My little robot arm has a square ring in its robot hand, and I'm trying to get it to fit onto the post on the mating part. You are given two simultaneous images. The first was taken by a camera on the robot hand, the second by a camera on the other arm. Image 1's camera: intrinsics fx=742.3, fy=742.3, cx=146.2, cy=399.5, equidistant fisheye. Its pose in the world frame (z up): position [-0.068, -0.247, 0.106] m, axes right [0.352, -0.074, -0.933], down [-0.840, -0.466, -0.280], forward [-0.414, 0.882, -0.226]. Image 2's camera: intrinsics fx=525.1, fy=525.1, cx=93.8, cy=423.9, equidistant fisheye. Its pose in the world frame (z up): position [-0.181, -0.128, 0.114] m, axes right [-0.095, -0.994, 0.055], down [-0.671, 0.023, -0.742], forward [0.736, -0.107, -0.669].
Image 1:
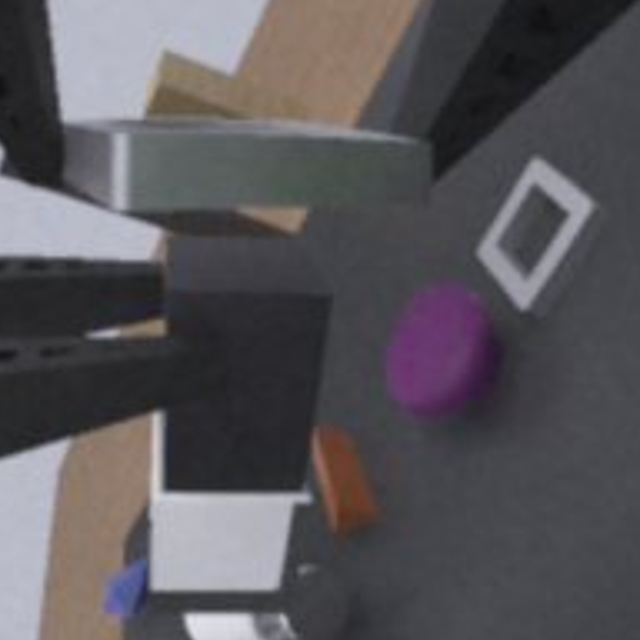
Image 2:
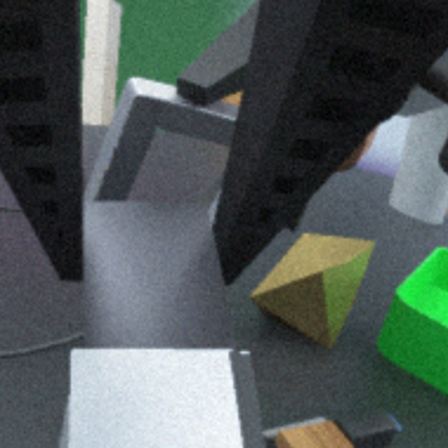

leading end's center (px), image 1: [224, 185]
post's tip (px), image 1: [242, 262]
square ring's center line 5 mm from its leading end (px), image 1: [225, 144]
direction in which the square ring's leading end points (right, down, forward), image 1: [-0.01, 0.91, 0.40]
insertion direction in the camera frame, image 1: [-0.01, 0.85, 0.53]
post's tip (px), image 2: [142, 245]
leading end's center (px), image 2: [189, 187]
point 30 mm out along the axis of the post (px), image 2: [134, 159]
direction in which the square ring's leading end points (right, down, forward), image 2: [0.14, 0.88, -0.45]
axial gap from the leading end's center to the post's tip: 14 mm
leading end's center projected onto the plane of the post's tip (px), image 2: [198, 231]
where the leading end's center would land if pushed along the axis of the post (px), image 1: [218, 289]

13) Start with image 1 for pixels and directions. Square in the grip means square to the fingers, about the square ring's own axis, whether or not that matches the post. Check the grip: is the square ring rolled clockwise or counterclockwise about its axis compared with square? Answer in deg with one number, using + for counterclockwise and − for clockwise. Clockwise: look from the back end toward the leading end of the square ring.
17

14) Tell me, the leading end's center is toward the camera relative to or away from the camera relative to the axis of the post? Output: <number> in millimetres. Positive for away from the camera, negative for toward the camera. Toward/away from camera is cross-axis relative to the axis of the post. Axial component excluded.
-11

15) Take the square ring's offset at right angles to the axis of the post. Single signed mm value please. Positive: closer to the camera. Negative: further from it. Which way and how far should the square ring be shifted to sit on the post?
-11

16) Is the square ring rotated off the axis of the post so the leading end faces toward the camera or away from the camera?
toward

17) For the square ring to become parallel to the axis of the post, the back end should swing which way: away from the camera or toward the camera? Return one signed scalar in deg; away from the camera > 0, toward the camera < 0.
-8

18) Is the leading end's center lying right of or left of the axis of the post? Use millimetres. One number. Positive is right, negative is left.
-3

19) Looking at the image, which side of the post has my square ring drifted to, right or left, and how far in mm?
Left, 3 mm

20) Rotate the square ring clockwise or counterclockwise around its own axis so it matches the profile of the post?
clockwise

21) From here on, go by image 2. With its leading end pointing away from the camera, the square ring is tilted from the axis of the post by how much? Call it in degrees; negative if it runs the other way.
2

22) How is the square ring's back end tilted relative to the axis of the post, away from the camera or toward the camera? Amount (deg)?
toward, 2°
